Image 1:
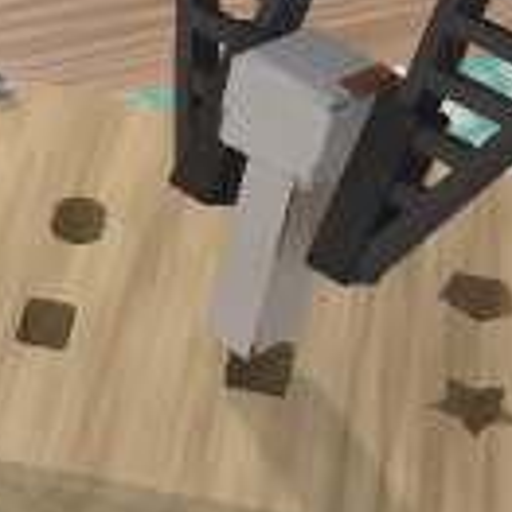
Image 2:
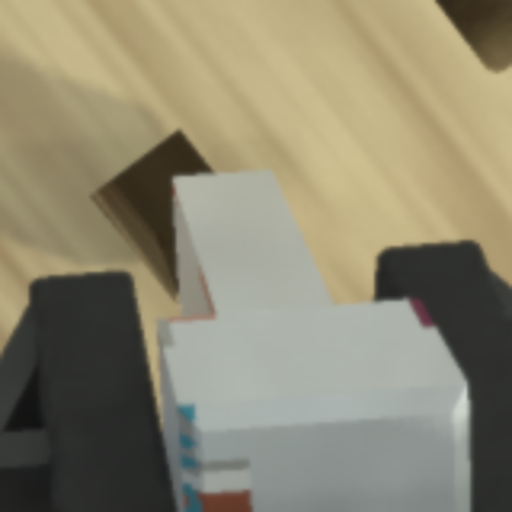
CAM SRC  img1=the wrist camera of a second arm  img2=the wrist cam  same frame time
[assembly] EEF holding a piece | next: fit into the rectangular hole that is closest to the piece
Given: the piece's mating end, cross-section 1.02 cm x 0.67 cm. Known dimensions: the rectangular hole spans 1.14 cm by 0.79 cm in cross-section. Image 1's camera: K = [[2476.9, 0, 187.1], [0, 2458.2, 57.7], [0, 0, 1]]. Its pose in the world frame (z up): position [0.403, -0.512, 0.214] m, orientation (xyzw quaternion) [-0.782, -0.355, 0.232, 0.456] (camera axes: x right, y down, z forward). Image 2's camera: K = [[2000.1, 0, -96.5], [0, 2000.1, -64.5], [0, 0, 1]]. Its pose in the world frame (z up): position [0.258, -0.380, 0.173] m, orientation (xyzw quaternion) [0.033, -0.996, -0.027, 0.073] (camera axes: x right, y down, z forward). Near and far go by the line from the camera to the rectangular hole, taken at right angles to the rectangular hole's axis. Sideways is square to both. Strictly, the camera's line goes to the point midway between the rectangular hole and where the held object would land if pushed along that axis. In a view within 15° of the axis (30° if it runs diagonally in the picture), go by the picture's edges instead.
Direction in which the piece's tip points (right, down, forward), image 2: [0.02, -0.23, 0.97]
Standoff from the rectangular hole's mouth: 2.8 mm
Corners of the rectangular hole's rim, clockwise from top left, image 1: [233, 331], [296, 343], [288, 398], [222, 386]
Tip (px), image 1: [251, 335]
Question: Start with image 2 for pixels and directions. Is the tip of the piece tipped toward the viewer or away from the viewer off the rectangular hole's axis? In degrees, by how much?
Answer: Toward, 3 deg
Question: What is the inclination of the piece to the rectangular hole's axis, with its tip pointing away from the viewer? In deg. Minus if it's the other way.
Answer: -3
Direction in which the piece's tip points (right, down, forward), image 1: [-0.20, 0.86, 0.46]
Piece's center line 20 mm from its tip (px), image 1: [287, 196]
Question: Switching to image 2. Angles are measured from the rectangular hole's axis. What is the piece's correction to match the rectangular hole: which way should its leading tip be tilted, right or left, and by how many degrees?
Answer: Left, 2 degrees
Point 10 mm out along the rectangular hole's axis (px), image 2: [204, 272]
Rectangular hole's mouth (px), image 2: [183, 223]
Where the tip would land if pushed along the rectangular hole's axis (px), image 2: [218, 228]
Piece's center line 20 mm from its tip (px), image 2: [271, 370]
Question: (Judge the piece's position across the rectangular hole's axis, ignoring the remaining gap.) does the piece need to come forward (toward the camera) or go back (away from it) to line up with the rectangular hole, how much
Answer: forward, 1.3 mm
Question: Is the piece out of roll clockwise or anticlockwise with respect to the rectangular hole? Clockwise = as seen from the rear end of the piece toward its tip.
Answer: Clockwise
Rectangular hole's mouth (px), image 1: [260, 364]
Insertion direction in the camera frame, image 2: [0.00, -0.17, 0.98]
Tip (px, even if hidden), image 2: [224, 241]
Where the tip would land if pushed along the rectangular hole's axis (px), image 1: [247, 353]
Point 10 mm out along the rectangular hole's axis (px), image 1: [273, 297]
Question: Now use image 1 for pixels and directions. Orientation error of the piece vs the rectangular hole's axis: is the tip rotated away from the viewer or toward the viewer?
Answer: Toward
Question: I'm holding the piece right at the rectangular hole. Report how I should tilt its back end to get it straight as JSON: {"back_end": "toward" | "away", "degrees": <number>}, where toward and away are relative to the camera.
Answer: {"back_end": "toward", "degrees": 2}
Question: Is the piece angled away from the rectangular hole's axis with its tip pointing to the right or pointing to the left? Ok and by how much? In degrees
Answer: Left, 3 deg
